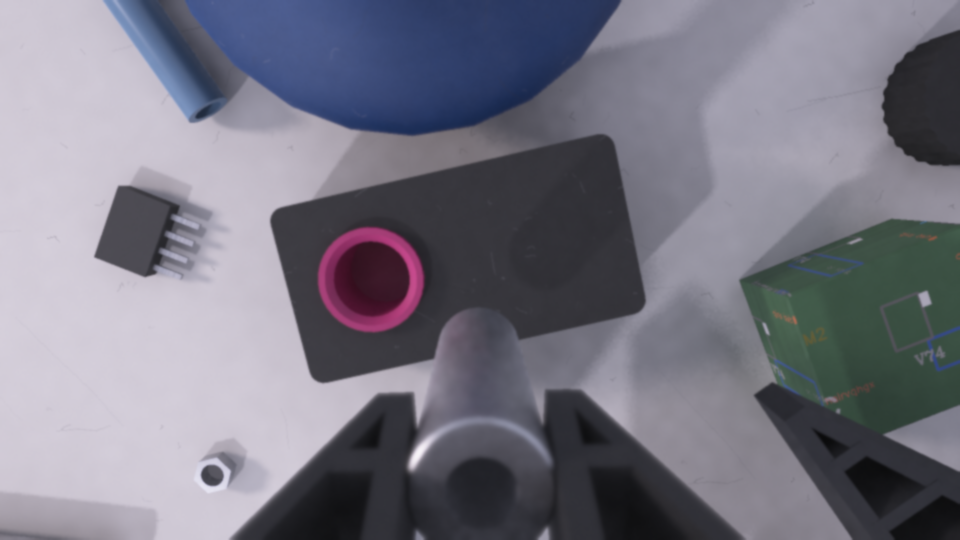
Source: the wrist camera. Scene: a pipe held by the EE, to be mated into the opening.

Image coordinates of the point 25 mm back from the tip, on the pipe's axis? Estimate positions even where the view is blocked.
(479, 379)
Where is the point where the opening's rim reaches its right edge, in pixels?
(409, 280)
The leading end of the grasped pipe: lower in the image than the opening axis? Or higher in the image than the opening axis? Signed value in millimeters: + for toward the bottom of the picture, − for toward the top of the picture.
12.2
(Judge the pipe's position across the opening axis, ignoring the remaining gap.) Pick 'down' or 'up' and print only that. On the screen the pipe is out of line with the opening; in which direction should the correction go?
up
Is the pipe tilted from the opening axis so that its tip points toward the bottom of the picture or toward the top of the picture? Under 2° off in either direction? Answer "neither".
neither
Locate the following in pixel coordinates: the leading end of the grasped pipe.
(478, 347)
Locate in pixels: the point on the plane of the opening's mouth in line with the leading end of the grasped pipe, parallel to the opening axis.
(478, 330)
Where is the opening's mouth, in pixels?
(370, 280)
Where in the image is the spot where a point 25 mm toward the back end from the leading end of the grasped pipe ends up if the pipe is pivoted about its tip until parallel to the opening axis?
(478, 379)
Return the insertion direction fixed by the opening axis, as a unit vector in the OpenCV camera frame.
[0.00, -0.12, 0.99]
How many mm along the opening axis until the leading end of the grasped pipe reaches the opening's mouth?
Hard to tell when looking along the axis: roughly 14 to 32 mm. A side view would settle it.
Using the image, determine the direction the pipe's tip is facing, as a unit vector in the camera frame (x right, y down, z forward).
[-0.01, -0.12, 0.99]
